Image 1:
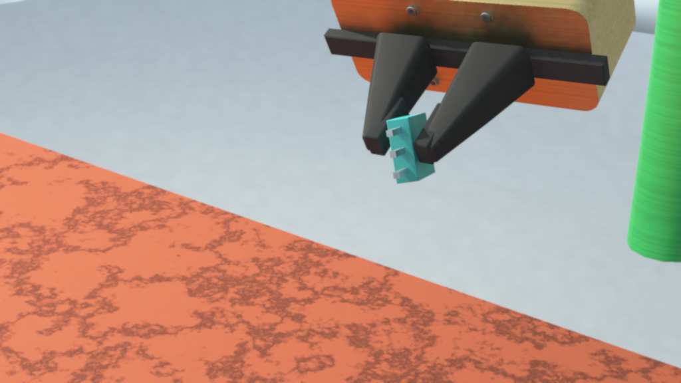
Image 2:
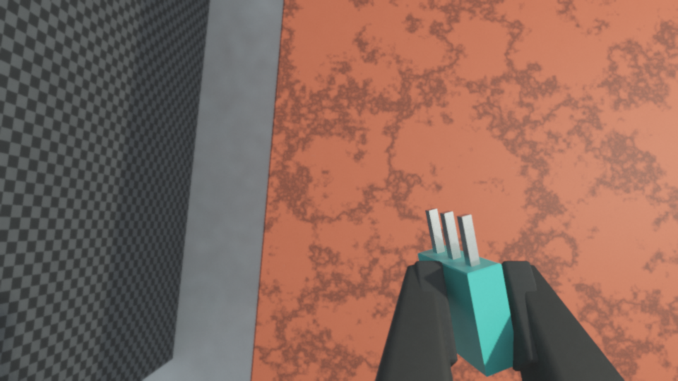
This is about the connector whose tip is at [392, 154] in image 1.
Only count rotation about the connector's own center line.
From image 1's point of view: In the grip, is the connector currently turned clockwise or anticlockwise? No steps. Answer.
Anticlockwise
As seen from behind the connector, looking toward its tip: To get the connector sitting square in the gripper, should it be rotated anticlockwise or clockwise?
Anticlockwise
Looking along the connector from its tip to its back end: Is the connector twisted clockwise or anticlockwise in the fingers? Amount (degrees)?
Anticlockwise, 15.4°
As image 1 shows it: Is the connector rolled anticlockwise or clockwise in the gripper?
Anticlockwise
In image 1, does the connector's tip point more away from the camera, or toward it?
Toward
